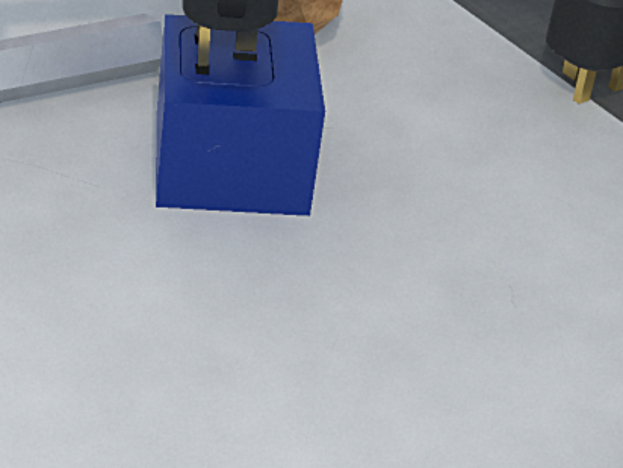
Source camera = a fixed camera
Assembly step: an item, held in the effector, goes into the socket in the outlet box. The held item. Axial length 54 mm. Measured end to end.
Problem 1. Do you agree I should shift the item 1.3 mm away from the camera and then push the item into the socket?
Not yet. That move goes the wrong way. Shift the item 1.3 mm toward the camera. Then slide it straight in.

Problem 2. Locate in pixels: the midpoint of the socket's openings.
[226, 55]

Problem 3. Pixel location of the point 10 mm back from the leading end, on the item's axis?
[228, 26]

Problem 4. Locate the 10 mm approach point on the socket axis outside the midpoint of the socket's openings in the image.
[228, 33]

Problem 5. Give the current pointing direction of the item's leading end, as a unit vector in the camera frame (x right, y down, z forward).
[-0.03, 0.85, 0.53]

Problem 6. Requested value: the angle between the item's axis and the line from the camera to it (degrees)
59

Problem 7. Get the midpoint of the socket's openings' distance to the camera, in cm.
64.9 cm

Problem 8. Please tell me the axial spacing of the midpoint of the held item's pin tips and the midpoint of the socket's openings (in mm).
2.5

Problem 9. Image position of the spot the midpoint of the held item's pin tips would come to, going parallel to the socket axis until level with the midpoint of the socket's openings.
[225, 53]

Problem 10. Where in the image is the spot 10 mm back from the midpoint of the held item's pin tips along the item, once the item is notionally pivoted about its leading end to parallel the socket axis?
[228, 26]
